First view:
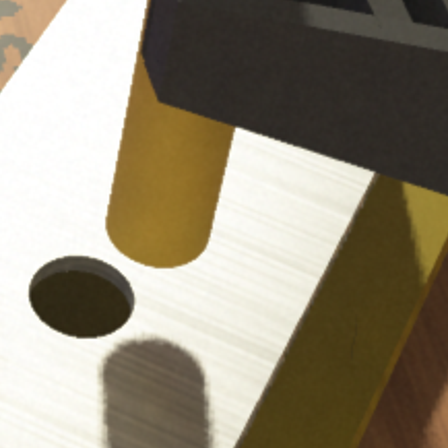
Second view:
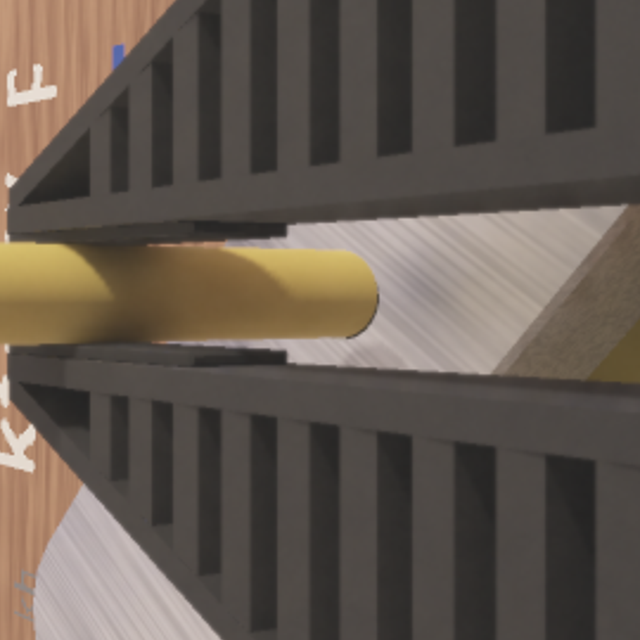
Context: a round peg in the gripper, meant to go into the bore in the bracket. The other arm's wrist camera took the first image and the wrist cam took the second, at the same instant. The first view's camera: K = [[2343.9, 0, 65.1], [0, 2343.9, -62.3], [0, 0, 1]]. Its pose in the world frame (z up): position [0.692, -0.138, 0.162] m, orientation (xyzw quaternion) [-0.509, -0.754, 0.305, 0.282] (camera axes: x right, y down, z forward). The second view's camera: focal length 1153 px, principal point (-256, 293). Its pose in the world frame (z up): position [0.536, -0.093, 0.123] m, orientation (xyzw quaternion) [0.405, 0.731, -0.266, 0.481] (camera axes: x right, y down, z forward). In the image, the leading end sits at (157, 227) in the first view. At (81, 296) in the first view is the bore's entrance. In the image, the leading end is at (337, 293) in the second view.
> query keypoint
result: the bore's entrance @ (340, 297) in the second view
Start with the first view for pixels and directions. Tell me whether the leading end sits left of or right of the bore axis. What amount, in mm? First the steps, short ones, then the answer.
Leading end at (157, 227), bore at (81, 296)
Gap along the axis ≈ 6.6 mm
Pushed straight in, it lands at (145, 285)
Its miss has a component of 60.4 px right
Scale that way ≈ 13.26 px/mm
Offset = 60.4 / 13.26 = 4.6 mm
So: 4.6 mm right
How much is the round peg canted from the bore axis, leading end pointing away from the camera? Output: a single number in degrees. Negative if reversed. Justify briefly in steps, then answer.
Leading end at (157, 227)
10 mm back along its center line: (177, 134)
If it were straight, that would be at (177, 134)
The difference has a component of 0.0 px closer to the camera
At about 9.98 px/mm, that's 0.0 / 9.98 = 0.0 mm
Its tail end leans asin(0.0 / 10) = 0° that way
So: 0
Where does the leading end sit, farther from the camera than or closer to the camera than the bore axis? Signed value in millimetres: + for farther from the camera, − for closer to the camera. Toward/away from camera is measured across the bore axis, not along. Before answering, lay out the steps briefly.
The first view: leading end at (157, 227), bore at (81, 296)
The second view: leading end at (337, 293), bore at (340, 297)
Let g be the gap along the axis, d the offset away from the first view's camera, and s the offset to the right in the first view
s ≈ 4.6 mm
In the first view it looks 6.0 mm out along the axis: 0.65 g + 0.76 d - 0.01 s = 6.0
In the second view it looks 0.2 mm out along the axis: 0.63 g - 0.3 d - 0.71 s = 0.2
Solving: g = 6.6 mm, d = 2.3 mm
So: 2.3
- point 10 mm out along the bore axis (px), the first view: (98, 206)
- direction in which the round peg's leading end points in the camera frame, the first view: [-0.12, 0.75, 0.66]
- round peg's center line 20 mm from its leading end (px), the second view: (164, 293)
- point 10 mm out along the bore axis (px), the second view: (263, 297)
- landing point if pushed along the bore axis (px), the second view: (389, 293)
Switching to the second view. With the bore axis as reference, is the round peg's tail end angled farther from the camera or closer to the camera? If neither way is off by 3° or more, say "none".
none
